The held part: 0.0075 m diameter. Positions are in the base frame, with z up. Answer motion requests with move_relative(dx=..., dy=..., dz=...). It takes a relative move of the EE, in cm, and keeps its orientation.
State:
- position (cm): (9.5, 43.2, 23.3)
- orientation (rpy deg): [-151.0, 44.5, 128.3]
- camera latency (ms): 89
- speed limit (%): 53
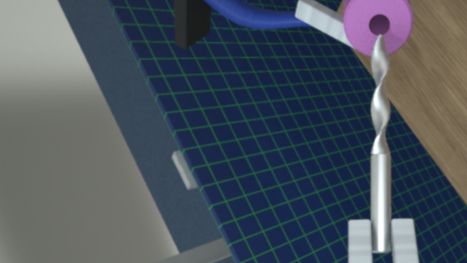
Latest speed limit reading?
53%
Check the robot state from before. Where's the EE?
(9.5, 43.2, 23.3)
